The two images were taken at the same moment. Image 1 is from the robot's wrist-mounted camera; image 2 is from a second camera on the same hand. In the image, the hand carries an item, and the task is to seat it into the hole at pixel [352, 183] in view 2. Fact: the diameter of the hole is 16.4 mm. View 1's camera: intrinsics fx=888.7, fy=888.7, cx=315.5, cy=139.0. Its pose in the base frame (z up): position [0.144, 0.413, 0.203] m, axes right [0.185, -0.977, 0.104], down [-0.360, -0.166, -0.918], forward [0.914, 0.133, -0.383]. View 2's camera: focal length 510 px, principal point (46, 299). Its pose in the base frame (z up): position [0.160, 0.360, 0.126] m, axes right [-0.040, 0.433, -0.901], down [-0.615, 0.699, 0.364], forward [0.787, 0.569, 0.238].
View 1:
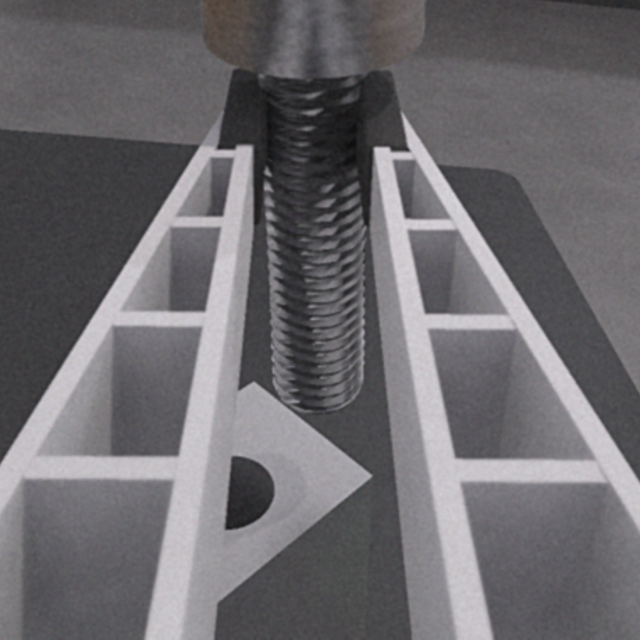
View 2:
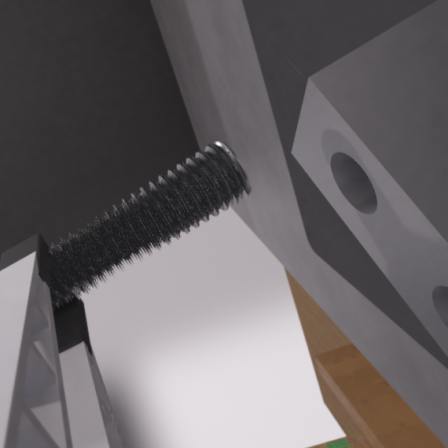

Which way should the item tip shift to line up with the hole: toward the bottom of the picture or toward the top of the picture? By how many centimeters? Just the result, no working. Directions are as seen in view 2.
down, 1.69 cm
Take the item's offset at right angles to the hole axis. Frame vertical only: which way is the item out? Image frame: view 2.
Toward the top
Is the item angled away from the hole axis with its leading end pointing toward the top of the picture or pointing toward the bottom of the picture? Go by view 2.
up
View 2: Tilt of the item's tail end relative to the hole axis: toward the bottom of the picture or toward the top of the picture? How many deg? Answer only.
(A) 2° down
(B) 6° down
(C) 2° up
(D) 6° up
A
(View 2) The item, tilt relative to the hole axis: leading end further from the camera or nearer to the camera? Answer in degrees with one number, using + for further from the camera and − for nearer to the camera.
2
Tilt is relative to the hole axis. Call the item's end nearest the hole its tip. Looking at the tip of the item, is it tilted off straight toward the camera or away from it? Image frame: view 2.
Away
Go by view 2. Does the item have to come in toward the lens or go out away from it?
out
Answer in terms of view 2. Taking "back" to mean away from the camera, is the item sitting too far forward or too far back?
too far forward
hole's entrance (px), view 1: (229, 491)
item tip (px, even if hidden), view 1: (318, 382)
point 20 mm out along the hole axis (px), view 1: (224, 410)
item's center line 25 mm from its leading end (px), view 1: (316, 270)
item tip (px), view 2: (233, 167)
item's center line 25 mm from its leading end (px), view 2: (141, 224)
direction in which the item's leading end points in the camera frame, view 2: [0.84, -0.51, -0.16]
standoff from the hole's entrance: 2.10 cm
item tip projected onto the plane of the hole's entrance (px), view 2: (318, 118)
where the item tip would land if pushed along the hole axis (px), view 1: (317, 466)
